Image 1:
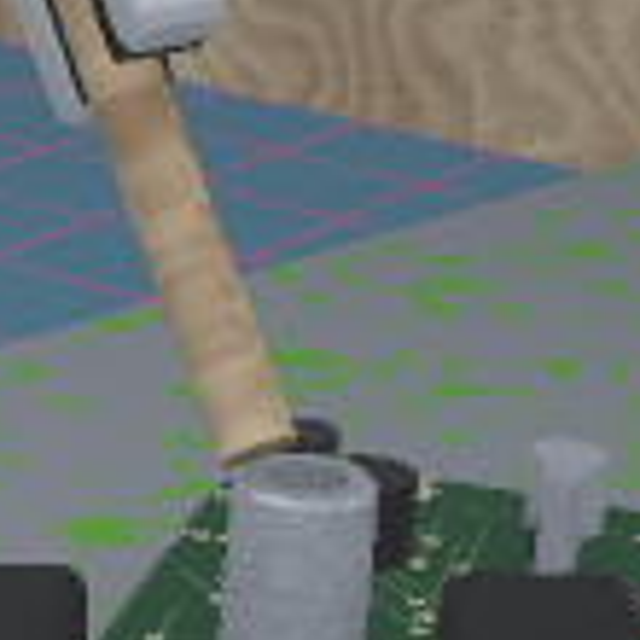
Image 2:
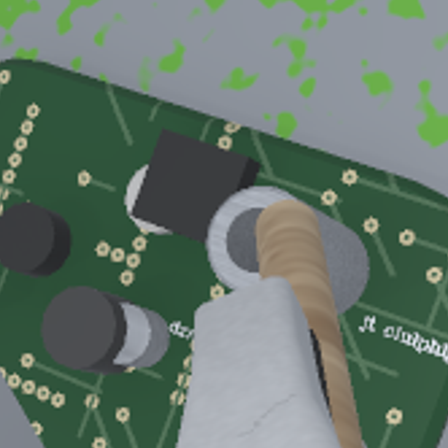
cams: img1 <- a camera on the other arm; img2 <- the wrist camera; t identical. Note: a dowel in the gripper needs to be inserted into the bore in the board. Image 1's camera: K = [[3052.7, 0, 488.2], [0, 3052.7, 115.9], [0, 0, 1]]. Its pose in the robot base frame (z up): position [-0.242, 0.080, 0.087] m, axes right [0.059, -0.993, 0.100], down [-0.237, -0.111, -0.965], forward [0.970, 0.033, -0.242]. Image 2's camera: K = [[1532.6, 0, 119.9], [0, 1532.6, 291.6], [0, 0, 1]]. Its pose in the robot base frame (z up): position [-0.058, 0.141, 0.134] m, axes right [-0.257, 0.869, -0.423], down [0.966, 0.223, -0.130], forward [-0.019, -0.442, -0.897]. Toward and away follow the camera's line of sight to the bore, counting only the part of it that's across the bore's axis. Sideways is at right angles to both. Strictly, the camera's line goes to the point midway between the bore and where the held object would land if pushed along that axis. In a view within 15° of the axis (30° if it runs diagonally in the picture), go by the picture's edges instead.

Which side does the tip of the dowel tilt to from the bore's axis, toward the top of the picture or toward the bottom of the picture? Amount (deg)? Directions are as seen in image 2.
Up, 19°
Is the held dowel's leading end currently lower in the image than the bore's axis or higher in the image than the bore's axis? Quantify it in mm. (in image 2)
Higher, 1.8 mm
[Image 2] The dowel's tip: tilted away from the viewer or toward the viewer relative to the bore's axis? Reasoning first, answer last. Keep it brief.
Tip at [287, 229]
10 mm back along its center line: [295, 283]
If it were straight, that would be at [242, 206]
The difference has a component of 70.0 px toward the viewer
At about 12.86 px/mm, that's 70.0 / 12.86 = 5.4 mm
Its back end leans asin(5.4 / 10) = 33° that way, so its tip points away from the viewer
So: Away
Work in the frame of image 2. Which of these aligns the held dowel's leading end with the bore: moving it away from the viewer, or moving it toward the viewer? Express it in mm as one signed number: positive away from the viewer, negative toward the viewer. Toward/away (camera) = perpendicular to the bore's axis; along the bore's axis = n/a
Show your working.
Image 2: tip at [287, 229], bore at [256, 239]
Image 1: tip at [258, 451], bore at [306, 476]
Let g be the gap along the axis, d the offset away from image 2's camera, and s the offset downward in image 2
s ≈ -1.8 mm
In image 2 it looks -1.8 mm out along the axis: 0.38 g + 0.93 d + 0.02 s = -1.8
In image 1 it looks 1.2 mm out along the axis: 0.93 g - 0.11 d + 0.34 s = 1.2
Solving: g = 1.6 mm, d = -2.6 mm
So: 2.6
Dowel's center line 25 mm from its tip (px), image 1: [124, 81]
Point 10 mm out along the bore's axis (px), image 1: [320, 321]
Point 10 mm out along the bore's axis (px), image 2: [210, 218]
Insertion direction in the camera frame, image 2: [0.42, 0.13, 0.90]
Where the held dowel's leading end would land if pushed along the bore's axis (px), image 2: [294, 232]
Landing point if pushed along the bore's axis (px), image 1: [256, 478]
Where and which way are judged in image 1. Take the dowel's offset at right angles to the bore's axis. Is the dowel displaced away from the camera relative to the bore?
No
